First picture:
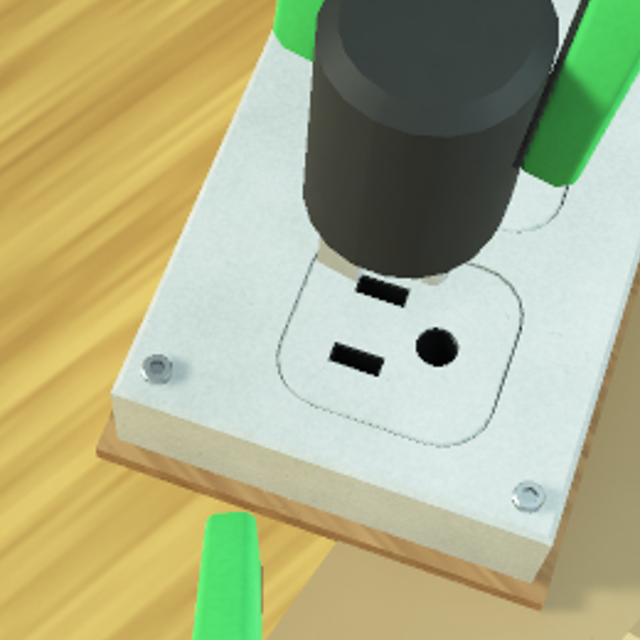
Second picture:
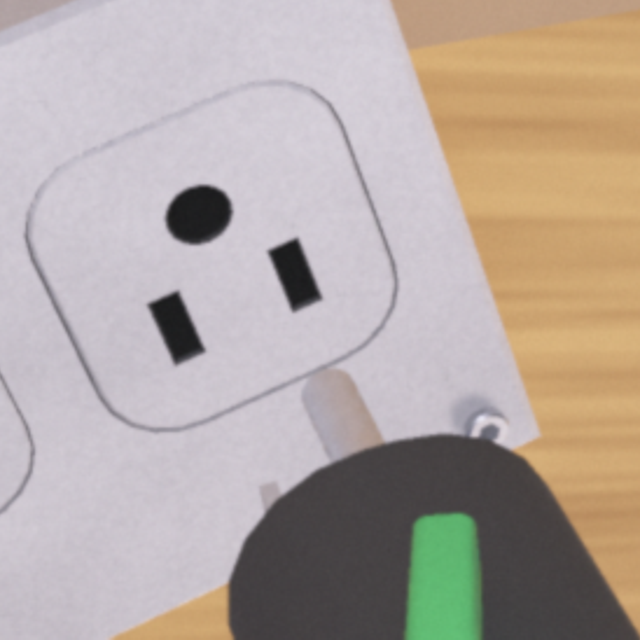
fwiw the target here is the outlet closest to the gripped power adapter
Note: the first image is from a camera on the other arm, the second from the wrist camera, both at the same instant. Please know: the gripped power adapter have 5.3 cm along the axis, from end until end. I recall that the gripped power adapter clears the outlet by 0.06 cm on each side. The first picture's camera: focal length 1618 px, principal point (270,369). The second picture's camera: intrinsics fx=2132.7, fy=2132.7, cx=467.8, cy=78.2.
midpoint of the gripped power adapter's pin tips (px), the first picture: (394,252)
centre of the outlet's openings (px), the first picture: (401,335)
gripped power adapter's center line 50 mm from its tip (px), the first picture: (437,32)
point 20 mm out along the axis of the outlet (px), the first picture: (414,274)
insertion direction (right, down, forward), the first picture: [-0.02, 0.42, 0.91]
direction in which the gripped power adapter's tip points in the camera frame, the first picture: [-0.02, 0.42, 0.91]
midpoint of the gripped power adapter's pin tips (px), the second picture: (334,442)
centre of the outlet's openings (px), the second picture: (219,261)
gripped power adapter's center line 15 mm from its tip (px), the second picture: (385,548)
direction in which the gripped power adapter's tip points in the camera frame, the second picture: [-0.33, -0.43, 0.84]
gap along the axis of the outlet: 29 mm
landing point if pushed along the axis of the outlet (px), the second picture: (253,275)
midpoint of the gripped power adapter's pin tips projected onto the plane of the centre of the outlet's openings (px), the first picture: (377,342)
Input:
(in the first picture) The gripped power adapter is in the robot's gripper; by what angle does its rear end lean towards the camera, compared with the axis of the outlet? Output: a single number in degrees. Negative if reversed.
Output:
0
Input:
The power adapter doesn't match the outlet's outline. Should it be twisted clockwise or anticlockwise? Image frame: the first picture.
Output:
anticlockwise
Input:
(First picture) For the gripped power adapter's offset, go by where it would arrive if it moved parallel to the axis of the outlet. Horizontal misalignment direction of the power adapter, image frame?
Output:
left
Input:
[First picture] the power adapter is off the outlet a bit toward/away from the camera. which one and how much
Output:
toward, 2 mm
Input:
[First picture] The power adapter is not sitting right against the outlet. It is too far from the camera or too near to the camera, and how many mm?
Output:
Too near to the camera, by 2 mm.
